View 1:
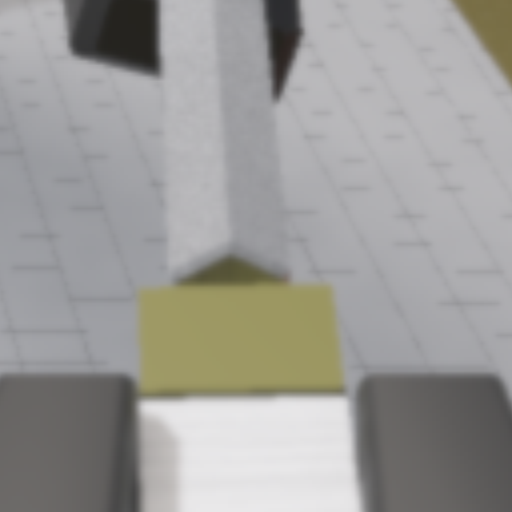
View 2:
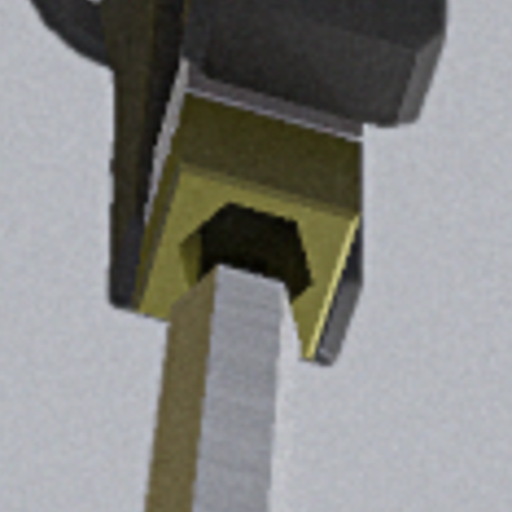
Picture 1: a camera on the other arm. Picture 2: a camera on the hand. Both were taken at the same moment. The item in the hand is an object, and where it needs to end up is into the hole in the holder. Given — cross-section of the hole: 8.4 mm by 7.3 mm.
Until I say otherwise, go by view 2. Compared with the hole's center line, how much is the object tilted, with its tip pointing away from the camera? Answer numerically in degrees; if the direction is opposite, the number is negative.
0

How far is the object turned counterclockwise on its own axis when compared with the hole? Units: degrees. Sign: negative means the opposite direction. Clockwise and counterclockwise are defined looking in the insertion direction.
0
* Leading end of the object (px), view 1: (230, 304)
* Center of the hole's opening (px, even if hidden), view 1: (235, 370)
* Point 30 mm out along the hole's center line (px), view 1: (217, 104)
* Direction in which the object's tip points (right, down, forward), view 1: [0.04, 0.55, -0.83]
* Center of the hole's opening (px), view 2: (245, 265)
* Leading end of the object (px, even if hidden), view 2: (235, 320)
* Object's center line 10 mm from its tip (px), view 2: (227, 406)
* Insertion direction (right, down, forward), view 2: [0.02, -0.55, 0.83]
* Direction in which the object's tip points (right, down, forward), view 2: [0.03, -0.55, 0.83]
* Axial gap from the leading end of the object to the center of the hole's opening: 7 mm
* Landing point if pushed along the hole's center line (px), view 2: (240, 264)
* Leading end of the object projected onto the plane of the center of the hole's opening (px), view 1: (235, 375)
